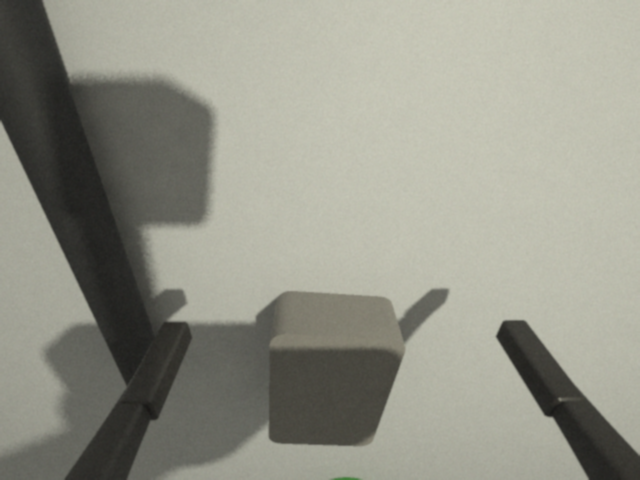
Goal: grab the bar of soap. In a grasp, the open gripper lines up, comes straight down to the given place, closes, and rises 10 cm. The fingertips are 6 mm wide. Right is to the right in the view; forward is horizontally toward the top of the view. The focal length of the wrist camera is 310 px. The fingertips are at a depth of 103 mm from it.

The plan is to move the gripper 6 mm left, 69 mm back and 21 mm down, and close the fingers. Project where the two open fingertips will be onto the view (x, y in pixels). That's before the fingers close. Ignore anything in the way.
(224, 391) and (425, 390)

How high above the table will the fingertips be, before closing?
11 mm

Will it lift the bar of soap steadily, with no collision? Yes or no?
Yes

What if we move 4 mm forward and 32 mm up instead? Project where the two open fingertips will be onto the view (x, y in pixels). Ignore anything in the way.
(139, 425) and (570, 421)

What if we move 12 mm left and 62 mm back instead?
(194, 429) and (428, 427)
